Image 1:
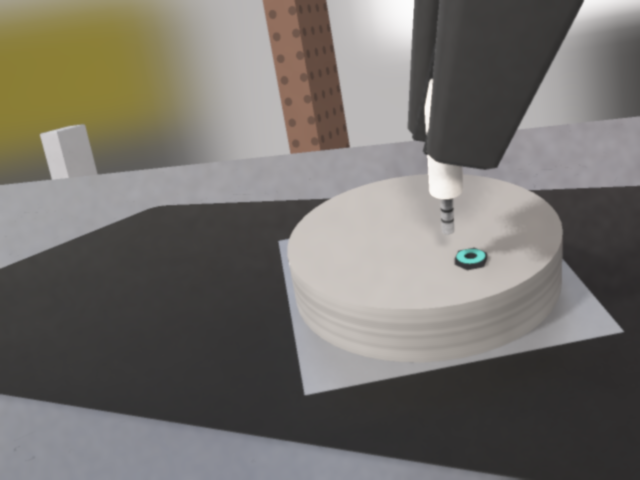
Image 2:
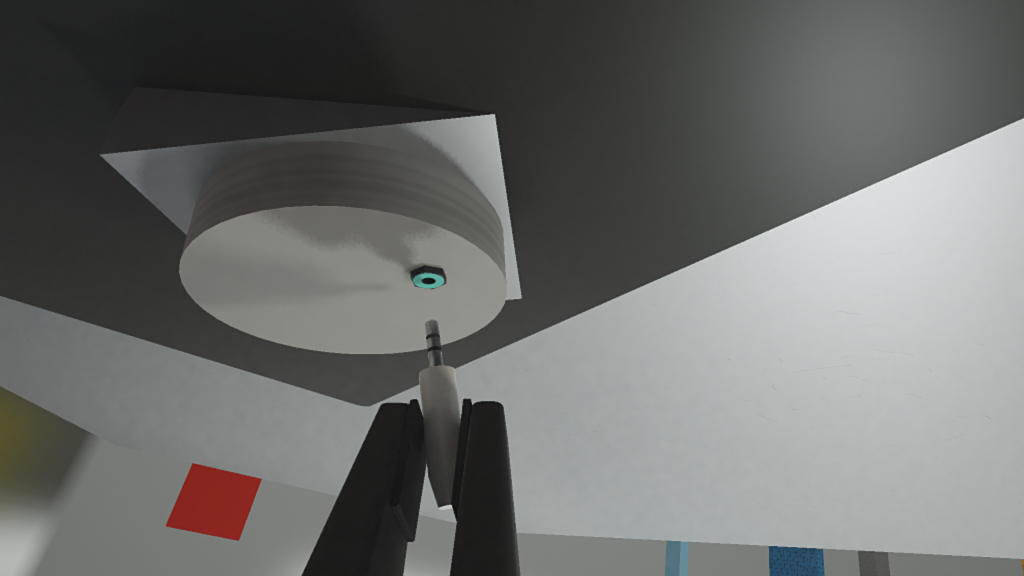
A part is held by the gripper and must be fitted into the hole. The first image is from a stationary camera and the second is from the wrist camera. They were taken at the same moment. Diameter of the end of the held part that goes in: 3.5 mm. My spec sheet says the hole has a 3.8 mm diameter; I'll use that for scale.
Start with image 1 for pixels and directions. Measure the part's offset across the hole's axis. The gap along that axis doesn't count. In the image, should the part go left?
No

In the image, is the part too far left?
Yes

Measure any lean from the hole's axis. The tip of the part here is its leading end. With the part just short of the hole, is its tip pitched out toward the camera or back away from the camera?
Back away from the camera

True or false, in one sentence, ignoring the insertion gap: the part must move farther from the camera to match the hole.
True, it must move farther from the camera.

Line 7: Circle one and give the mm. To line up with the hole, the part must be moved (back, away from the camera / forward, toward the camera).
Back, away from the camera, 1.2 mm
